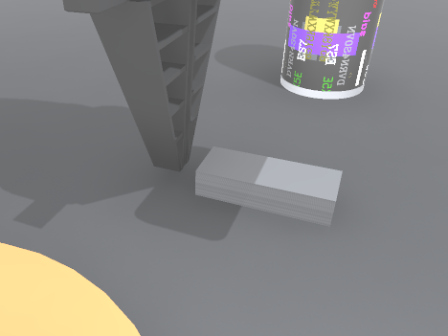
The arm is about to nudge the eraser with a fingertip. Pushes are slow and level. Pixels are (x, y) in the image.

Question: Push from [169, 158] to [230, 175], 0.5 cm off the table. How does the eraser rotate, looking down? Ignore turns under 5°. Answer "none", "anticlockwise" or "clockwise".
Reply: none
